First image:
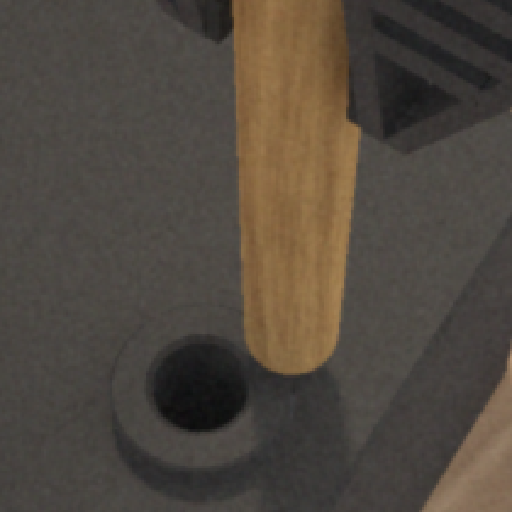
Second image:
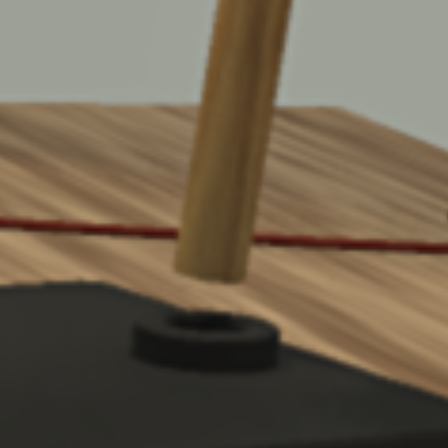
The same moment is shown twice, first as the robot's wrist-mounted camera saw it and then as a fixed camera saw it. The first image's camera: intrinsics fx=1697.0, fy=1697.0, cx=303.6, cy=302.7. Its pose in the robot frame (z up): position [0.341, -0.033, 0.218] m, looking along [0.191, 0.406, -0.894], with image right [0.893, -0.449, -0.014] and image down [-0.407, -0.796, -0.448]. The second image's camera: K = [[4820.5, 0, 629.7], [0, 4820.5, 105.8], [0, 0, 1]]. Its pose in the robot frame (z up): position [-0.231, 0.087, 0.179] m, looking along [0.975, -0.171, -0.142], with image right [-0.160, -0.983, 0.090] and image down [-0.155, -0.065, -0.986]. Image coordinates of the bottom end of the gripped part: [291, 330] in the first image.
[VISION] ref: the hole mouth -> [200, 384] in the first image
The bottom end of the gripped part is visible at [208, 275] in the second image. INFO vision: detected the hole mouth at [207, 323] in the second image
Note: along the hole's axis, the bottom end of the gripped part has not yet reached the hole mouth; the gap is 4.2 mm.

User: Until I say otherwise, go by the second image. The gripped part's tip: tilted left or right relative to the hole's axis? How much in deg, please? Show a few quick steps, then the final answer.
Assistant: Tip at [208, 275]
30 mm back along its center line: [247, 44]
If it were straight, that would be at [227, 41]
The difference has a component of 20.8 px right
At about 7.97 px/mm, that's 20.8 / 7.97 = 2.6 mm
Its rear end leans asin(2.6 / 30) = 5° that way, so its tip points left
Answer: left, 5 deg
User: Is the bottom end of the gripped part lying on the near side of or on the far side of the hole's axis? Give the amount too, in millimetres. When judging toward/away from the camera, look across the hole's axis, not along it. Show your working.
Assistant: The second image: tip at [208, 275], hole at [207, 323]
The first image: tip at [291, 330], hole at [200, 384]
Let g be the gap along the axis, d the offset away from the second image's camera, and s the offset to the right in the second image
s ≈ -0.3 mm
In the second image it looks 6.1 mm out along the axis: 0.98 g + 0.19 d = 6.1
In the first image it looks 9.8 mm across the axis (right is positive): 0.98 d + 0.2 s = 9.8
Solving: g = 4.3 mm, d = 10.1 mm
Answer: far side, 10.1 mm
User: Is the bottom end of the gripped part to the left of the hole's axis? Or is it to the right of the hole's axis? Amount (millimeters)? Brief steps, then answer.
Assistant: Tip at [208, 275], hole at [207, 323]
Gap along the axis ≈ 4.2 mm
Pushed straight in, it lands at [206, 307]
Its miss has a component of 2.1 px left
Scale that way ≈ 7.97 px/mm
Offset = 2.1 / 7.97 = 0.3 mm
Answer: left, 0.3 mm
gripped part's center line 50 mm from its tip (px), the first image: [300, 80]
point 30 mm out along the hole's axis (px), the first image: [176, 240]
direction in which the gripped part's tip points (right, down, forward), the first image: [-0.02, 0.37, 0.93]
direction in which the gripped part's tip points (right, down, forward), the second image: [-0.18, 0.98, 0.13]
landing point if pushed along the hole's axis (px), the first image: [292, 348]
